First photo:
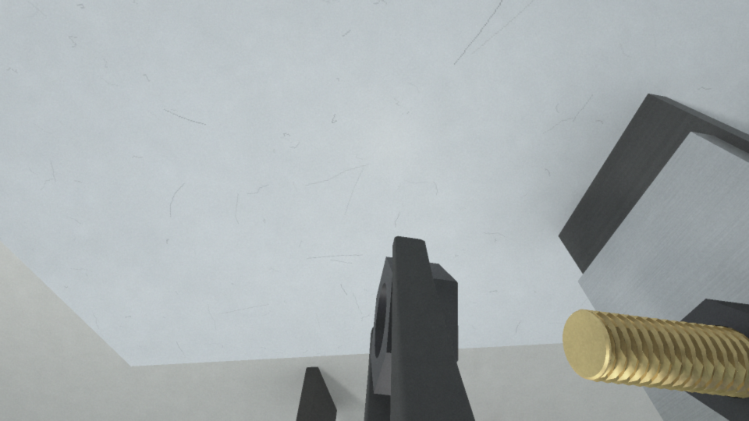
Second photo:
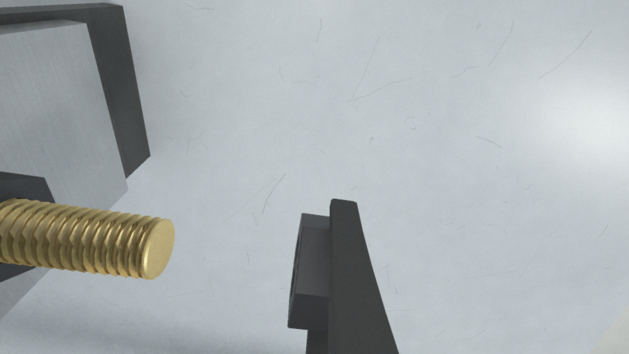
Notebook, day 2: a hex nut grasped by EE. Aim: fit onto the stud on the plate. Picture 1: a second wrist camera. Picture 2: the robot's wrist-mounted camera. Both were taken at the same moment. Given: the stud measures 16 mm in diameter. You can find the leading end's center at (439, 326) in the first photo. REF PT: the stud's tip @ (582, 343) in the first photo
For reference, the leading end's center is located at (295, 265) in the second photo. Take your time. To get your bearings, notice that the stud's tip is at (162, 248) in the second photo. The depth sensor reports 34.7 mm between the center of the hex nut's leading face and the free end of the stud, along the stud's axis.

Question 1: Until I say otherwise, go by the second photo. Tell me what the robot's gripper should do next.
It's lined up and straight, so guide it straight on.
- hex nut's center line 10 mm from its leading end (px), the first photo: (396, 321)
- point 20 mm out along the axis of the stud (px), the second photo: (239, 258)
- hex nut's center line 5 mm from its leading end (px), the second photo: (313, 267)
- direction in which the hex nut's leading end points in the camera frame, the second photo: [-0.99, -0.14, -0.07]
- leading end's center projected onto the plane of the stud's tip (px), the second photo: (162, 248)
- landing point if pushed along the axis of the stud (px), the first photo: (582, 343)
